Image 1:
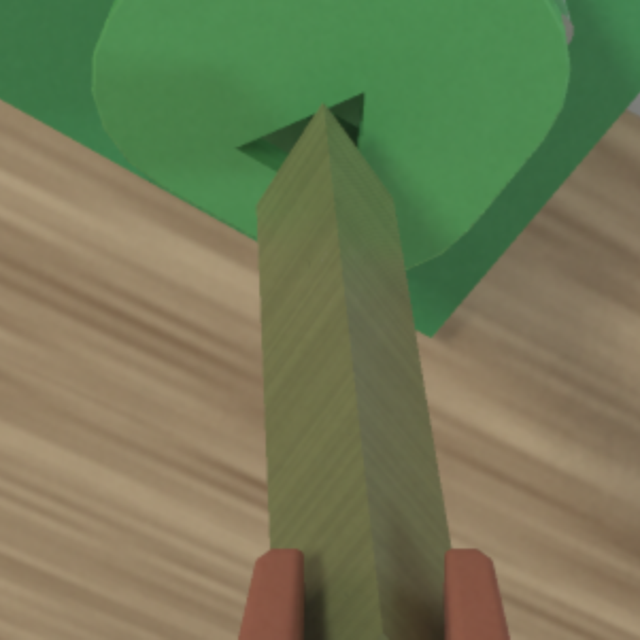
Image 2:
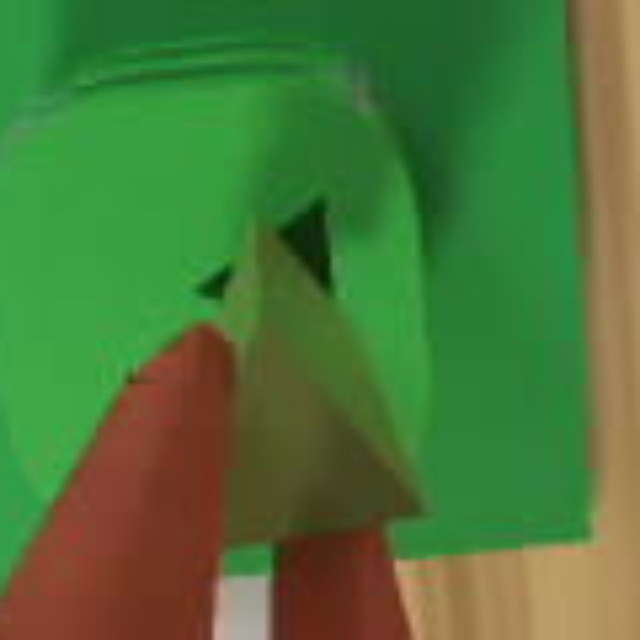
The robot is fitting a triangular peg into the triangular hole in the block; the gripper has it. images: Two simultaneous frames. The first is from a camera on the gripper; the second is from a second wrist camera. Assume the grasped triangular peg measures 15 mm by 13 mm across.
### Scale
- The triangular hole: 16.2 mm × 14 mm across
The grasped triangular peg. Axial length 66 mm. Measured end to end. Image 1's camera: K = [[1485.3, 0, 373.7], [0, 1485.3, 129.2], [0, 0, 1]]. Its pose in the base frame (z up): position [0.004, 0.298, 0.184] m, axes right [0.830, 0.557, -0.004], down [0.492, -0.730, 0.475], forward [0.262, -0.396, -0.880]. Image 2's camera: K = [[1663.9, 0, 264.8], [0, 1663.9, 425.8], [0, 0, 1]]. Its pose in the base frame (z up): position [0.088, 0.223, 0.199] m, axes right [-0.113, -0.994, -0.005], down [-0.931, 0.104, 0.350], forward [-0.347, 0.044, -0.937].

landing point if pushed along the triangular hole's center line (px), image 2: [270, 282]
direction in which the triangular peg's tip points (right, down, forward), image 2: [-0.01, -0.22, 0.98]
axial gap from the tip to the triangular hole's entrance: 5.7 mm
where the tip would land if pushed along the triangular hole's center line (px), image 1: [326, 144]
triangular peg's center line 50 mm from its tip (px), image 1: [362, 530]
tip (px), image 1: [324, 169]

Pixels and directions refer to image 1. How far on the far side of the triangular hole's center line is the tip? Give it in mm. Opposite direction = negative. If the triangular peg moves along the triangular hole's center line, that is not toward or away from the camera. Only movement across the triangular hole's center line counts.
-1.2

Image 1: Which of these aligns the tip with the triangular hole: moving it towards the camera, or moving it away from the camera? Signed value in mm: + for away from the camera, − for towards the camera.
1.2
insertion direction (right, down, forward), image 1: [0.00, -0.48, 0.88]

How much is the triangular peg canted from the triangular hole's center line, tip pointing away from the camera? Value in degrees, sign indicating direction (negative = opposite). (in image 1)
-5

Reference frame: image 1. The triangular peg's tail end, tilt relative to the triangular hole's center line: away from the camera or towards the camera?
away
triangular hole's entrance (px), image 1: [318, 153]
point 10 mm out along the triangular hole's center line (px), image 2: [286, 309]
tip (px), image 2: [270, 298]

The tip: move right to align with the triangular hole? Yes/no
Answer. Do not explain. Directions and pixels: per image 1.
no

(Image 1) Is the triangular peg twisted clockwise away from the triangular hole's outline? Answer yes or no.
No

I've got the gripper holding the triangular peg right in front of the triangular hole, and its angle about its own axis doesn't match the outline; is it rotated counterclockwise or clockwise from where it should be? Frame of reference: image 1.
It's rotated 34° counterclockwise from where it should be.
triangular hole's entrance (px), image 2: [285, 281]
